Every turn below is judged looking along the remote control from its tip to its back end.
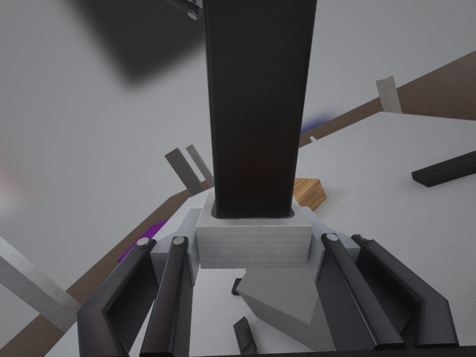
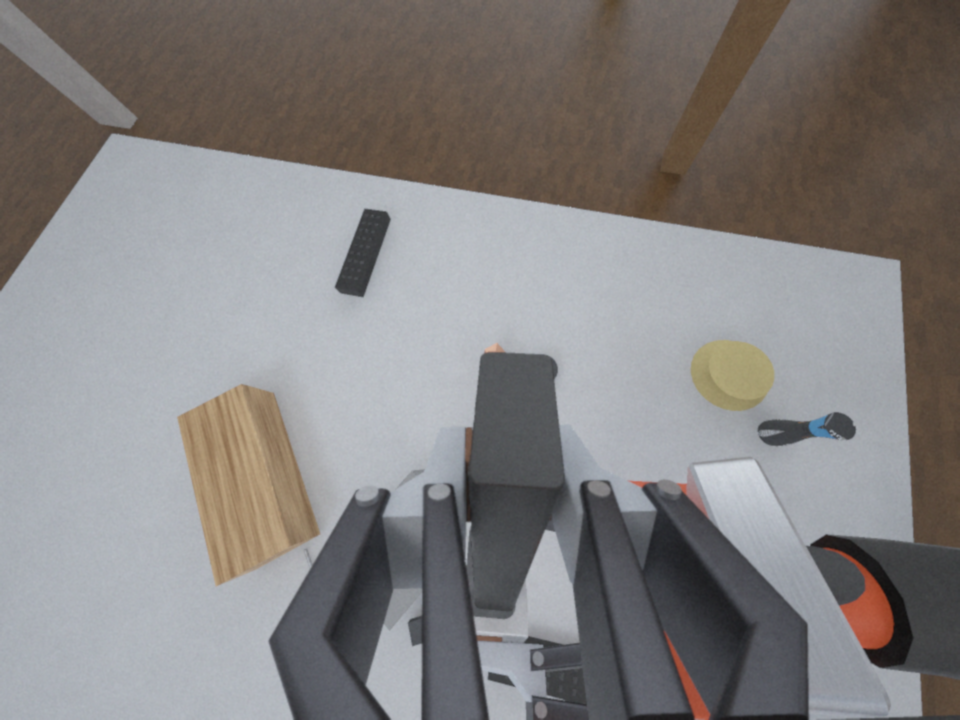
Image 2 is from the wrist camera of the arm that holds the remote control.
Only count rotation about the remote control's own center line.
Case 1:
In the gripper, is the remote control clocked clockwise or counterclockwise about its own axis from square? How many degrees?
counterclockwise, 5 degrees

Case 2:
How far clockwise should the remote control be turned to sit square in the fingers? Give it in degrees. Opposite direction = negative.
+5
